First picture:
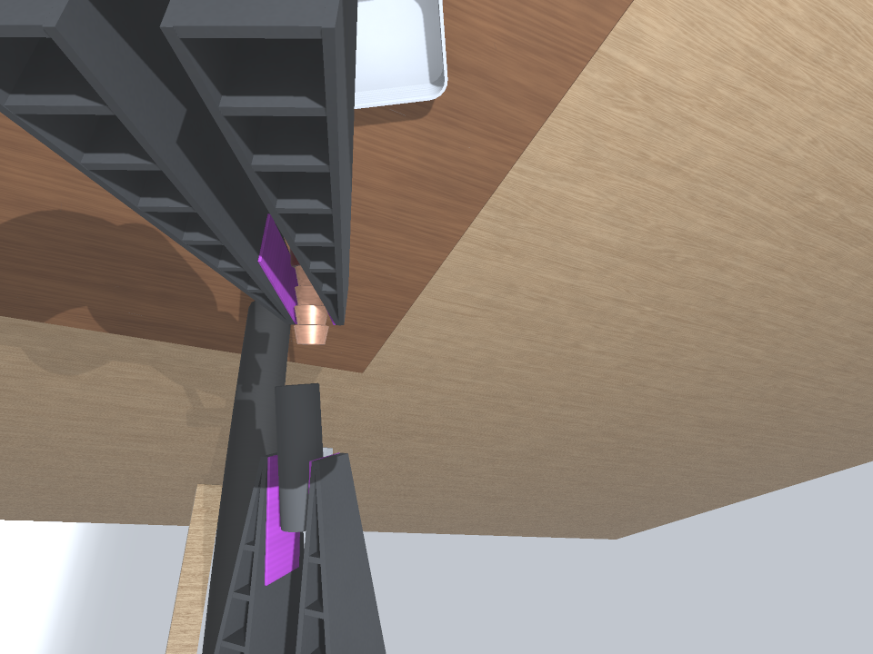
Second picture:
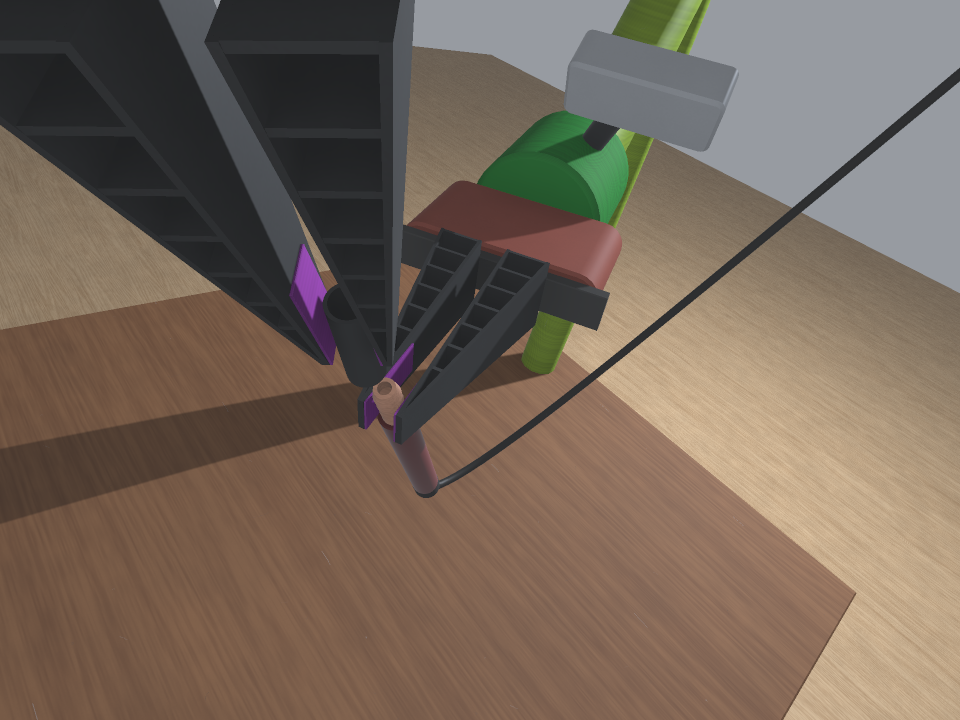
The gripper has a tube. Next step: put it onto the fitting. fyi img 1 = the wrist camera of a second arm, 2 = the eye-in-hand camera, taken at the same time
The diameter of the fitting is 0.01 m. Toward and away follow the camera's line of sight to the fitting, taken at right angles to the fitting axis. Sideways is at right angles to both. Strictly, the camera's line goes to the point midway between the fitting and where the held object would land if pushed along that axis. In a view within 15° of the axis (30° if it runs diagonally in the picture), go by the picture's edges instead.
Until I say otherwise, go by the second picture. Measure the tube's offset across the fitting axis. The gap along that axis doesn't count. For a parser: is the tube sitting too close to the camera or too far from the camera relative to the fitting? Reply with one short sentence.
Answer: It is too far from the camera.
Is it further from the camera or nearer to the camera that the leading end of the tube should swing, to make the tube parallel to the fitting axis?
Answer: nearer
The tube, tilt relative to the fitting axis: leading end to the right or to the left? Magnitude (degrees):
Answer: left, 4°
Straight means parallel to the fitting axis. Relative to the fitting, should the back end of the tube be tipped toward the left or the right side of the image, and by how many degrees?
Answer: Toward the left side, 4 degrees
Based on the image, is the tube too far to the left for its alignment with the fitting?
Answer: Yes
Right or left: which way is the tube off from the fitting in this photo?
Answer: It's off to the left.
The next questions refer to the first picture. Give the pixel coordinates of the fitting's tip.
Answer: [311, 344]
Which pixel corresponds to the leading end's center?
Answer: [297, 384]
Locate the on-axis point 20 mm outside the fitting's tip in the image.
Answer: [309, 413]
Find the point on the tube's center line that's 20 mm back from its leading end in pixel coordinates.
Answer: [300, 454]
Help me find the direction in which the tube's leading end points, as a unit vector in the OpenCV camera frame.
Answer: [-0.07, -0.99, 0.10]
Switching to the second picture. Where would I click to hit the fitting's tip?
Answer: [384, 388]
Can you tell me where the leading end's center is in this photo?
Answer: [366, 369]
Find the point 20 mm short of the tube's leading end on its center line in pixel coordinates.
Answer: [358, 339]
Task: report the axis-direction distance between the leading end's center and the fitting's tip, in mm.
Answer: 11.7 mm
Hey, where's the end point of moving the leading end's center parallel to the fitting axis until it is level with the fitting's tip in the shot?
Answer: [373, 384]
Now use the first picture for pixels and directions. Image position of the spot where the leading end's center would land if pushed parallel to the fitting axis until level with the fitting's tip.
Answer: [298, 344]
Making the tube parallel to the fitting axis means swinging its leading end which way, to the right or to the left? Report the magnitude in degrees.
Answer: right, 4°
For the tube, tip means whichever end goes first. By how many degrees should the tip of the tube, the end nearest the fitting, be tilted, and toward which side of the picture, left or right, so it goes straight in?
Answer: 4° to the right
